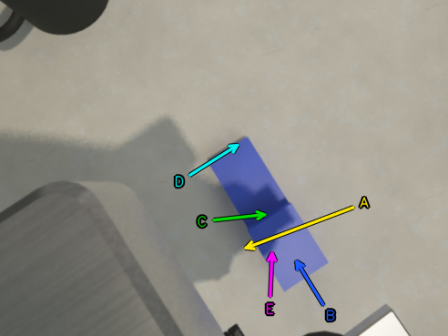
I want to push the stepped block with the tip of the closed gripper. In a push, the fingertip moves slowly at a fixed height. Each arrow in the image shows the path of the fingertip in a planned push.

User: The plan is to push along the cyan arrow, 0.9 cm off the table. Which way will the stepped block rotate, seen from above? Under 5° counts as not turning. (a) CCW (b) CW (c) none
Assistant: b
